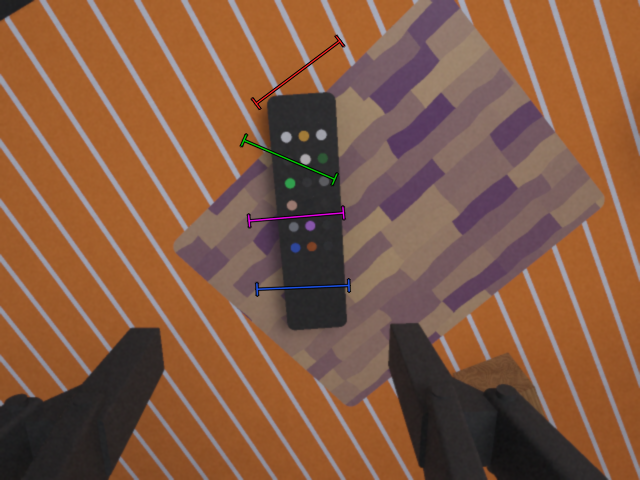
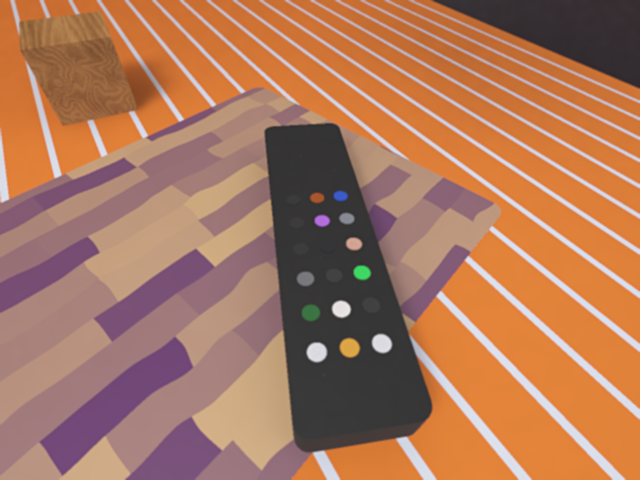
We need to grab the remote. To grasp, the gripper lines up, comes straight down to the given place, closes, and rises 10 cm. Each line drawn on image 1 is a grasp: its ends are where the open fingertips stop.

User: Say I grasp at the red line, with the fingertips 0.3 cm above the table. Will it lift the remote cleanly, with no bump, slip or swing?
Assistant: No
